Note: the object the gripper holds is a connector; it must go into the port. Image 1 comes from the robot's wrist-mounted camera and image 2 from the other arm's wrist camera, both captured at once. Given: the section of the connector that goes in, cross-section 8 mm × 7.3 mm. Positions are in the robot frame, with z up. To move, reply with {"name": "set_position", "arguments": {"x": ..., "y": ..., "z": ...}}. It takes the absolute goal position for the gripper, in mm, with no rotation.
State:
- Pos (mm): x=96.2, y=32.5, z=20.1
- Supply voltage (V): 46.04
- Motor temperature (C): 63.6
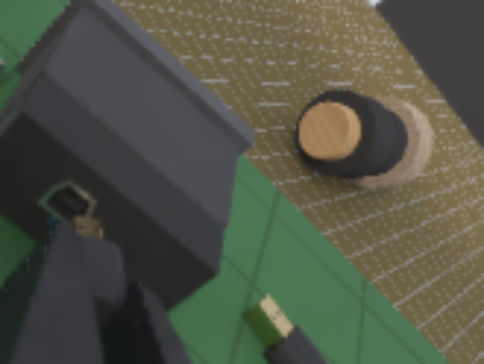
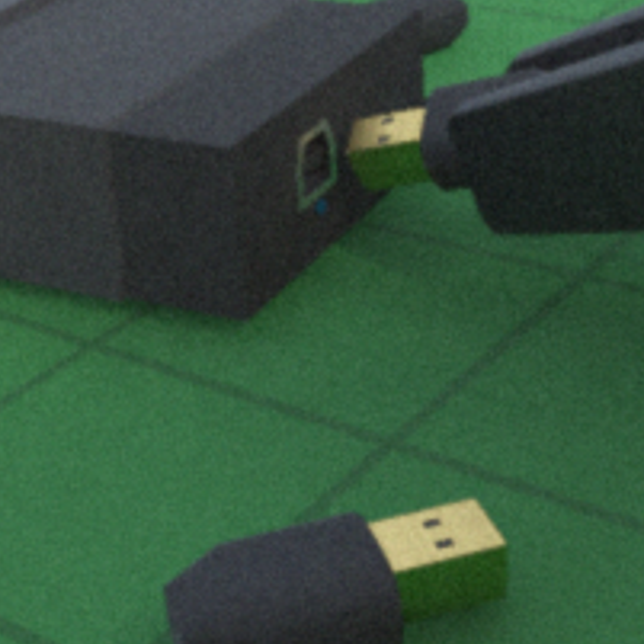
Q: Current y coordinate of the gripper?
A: 32.5
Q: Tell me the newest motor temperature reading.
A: 63.6 C
